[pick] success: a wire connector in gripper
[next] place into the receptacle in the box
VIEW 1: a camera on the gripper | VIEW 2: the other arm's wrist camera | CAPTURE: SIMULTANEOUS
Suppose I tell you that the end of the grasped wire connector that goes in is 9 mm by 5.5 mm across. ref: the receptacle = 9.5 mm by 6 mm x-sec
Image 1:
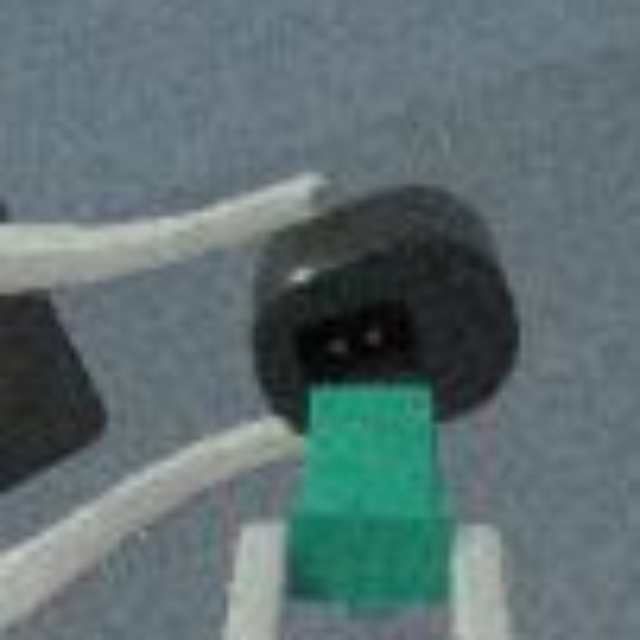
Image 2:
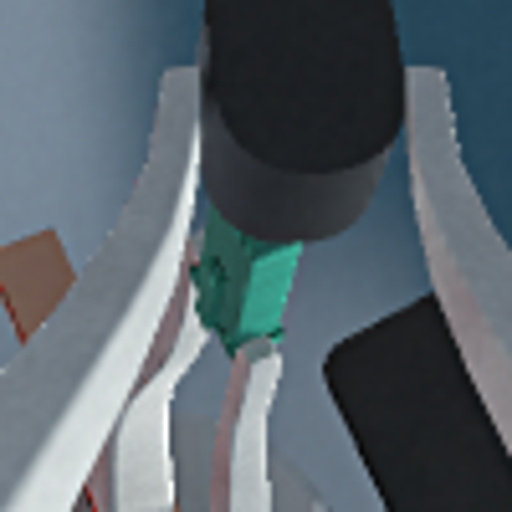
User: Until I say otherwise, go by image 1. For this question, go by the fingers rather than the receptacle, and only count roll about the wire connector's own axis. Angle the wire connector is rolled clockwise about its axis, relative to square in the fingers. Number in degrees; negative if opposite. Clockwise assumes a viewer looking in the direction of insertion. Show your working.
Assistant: Across its tip, its midline runs from (311, 421) to (433, 422)
Square in the fingers, that would run from (311, 421) to (433, 422)
So it's rolled about 0°
Final answer: 0
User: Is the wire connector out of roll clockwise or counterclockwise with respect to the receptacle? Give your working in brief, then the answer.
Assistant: Across its tip, its midline runs from (311, 421) to (433, 422)
Matched to the receptacle, that would run from (314, 438) to (430, 405)
So it's rolled about 17° clockwise
Final answer: clockwise
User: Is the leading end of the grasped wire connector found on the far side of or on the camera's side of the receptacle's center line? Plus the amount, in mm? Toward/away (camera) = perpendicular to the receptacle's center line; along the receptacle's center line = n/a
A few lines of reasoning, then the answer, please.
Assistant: Image 1: tip at (372, 422), receptacle at (356, 348)
Image 2: tip at (258, 209), receptacle at (292, 156)
Let g be the gap along the axis, d the offset away from image 1's camera, and s the offset to the right in image 1
s ≈ 0.7 mm
In image 1 it looks 5.5 mm out along the axis: 0.31 g + 0.95 d - 0.01 s = 5.5
In image 2 it looks -1.7 mm across the axis (right is positive): -0.83 d - 0.56 s = -1.7
Solving: g = 12.9 mm, d = 1.6 mm
Final answer: far side, 1.6 mm
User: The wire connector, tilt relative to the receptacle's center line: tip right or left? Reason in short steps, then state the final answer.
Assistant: Tip at (372, 422)
20 mm back along its center line: (371, 529)
If it were straight, that would be at (382, 525)
The difference has a component of 12.1 px left
At about 15.1 px/mm, that's 12.1 / 15.1 = 0.8 mm
Its rear end leans asin(0.8 / 20) = 2° that way, so its tip points right
Final answer: right
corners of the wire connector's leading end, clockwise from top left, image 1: (311, 385), (433, 387), (432, 457), (311, 456)
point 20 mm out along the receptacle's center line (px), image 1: (364, 436)
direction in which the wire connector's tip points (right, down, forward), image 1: [-0.01, -0.39, 0.92]
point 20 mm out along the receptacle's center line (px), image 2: (268, 239)
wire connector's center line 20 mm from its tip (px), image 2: (239, 289)
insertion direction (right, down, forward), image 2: [0.12, -0.43, -0.90]
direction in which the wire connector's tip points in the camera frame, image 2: [0.12, -0.46, -0.88]
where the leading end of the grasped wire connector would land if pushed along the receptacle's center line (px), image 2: (272, 154)
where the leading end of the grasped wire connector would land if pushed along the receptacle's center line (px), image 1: (366, 366)
